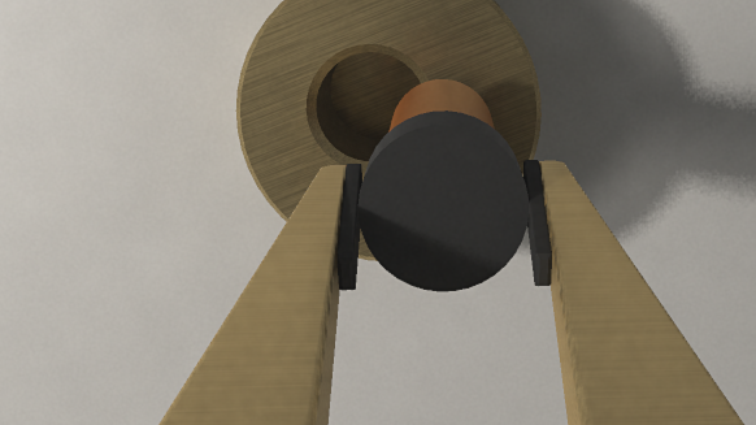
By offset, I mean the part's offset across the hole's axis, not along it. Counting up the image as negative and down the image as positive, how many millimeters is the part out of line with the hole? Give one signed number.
+2.2 mm
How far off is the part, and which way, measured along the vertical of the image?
2.2 mm toward the bottom
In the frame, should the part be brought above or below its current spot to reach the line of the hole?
Above
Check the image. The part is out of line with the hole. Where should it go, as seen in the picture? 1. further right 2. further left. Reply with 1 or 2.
2
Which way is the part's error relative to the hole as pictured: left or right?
Right
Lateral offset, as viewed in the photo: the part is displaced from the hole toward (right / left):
Right
